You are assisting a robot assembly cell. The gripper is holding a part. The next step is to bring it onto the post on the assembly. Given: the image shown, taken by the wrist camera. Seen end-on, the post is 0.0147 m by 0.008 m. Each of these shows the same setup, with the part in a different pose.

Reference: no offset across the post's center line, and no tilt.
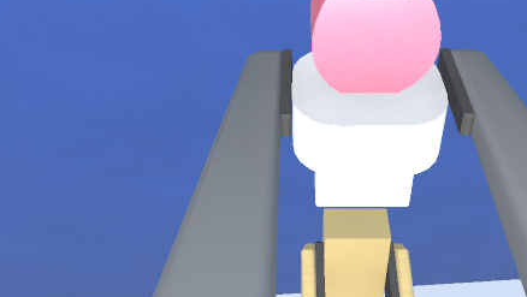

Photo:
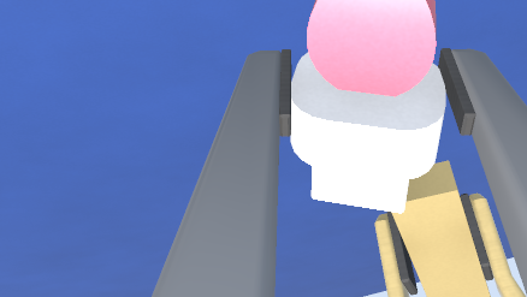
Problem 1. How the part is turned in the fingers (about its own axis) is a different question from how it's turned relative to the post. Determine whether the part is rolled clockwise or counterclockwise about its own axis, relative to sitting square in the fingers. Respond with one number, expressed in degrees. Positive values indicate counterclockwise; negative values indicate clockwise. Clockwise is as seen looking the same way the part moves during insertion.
-11

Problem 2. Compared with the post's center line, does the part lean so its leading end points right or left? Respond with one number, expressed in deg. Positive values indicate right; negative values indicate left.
-19
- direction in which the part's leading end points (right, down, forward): [0.01, 0.83, 0.55]

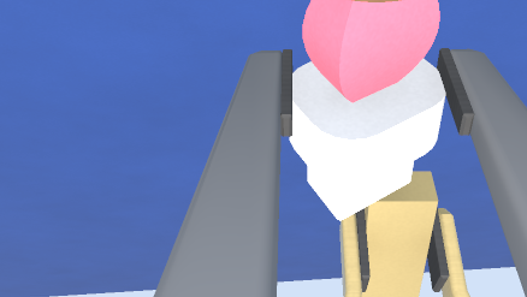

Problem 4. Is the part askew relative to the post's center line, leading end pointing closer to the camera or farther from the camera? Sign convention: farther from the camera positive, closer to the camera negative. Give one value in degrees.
1

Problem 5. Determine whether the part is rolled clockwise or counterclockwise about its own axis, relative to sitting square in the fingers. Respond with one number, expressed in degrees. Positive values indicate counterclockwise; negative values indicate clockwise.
32

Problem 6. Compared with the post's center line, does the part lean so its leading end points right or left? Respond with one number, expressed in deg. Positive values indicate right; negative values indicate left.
0
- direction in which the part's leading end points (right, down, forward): [0.02, 0.82, 0.57]

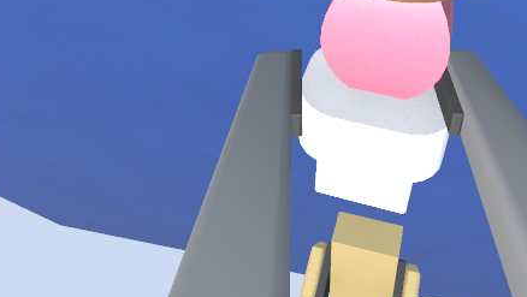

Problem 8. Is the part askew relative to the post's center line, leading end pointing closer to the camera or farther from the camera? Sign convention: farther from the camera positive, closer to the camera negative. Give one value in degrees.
0

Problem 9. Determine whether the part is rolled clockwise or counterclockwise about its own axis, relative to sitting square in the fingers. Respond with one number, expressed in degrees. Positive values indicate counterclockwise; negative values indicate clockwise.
-16

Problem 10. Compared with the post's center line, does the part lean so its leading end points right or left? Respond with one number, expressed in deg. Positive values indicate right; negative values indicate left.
-3
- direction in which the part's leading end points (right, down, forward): [-0.02, 0.81, 0.58]

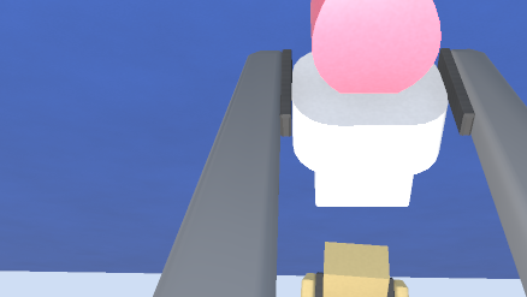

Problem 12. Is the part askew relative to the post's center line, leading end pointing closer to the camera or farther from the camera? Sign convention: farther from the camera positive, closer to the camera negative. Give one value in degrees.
-2

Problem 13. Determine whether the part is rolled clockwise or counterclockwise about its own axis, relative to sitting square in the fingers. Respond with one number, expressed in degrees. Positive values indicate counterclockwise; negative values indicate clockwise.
0

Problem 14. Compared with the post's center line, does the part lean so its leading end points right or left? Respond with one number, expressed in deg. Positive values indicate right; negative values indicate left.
0
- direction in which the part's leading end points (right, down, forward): [0.01, 0.83, 0.55]

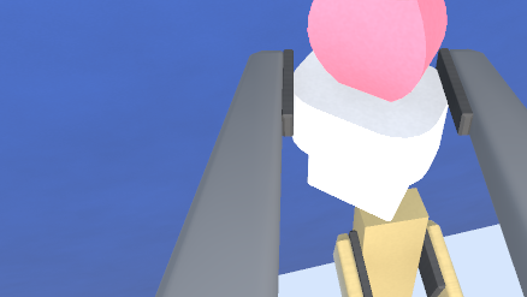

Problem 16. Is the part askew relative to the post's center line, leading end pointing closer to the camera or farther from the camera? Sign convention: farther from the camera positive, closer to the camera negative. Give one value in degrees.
-1

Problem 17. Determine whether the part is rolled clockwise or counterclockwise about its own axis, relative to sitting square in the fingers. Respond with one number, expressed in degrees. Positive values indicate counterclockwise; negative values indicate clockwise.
-30

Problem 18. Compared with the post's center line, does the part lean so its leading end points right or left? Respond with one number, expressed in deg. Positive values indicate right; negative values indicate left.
-1
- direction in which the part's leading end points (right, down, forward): [0.00, 0.83, 0.56]

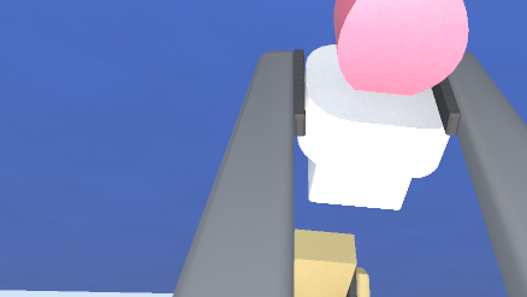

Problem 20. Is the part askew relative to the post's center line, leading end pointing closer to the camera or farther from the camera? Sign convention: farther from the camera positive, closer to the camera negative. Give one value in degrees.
0

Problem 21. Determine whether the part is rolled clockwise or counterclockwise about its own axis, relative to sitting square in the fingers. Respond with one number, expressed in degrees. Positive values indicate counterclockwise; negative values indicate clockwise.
0

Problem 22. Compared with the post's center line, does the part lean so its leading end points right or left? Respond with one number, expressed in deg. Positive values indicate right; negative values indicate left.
0
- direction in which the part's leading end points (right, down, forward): [-0.13, 0.83, 0.54]

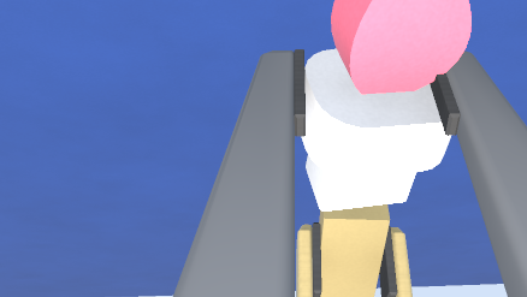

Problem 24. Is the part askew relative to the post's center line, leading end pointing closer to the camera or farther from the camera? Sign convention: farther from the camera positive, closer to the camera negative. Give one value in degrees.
-2

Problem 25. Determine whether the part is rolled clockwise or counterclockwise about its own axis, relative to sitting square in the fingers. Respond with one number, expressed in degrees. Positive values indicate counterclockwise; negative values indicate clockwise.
14

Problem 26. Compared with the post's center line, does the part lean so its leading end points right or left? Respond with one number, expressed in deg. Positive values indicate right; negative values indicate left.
-5
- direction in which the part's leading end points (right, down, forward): [-0.13, 0.83, 0.54]
